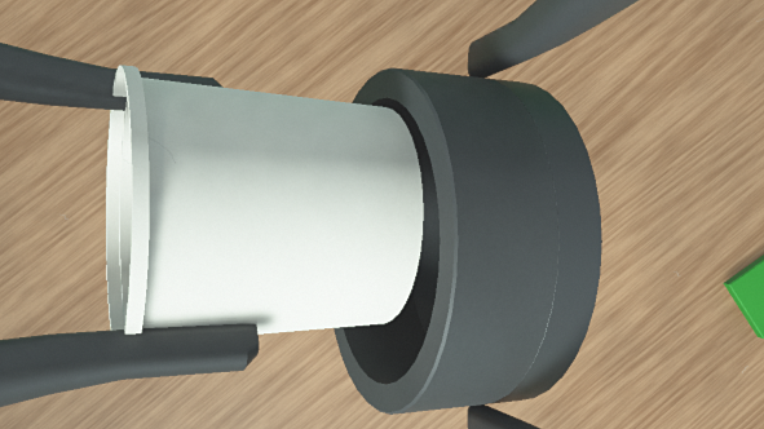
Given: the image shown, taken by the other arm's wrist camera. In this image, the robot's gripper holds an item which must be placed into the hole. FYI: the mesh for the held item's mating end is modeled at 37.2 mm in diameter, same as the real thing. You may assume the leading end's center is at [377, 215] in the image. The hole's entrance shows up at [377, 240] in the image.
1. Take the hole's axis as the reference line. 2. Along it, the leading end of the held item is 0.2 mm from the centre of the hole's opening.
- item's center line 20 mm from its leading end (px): [261, 213]
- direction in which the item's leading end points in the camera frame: [0.88, 0.01, 0.48]
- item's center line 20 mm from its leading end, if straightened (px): [261, 213]
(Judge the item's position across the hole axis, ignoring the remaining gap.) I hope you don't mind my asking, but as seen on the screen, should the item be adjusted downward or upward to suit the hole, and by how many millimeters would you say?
Downward, 4 mm
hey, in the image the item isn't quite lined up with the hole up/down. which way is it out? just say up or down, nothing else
up
